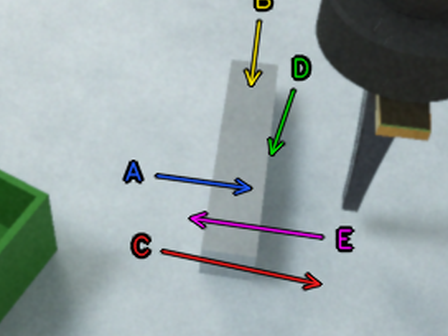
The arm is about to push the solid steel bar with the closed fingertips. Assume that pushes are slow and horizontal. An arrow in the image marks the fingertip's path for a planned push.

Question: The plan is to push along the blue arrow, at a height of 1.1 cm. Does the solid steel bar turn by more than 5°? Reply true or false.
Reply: true

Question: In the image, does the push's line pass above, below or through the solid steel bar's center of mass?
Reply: Below it

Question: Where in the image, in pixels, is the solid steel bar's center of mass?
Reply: (240, 162)

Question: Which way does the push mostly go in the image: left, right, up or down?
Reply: right
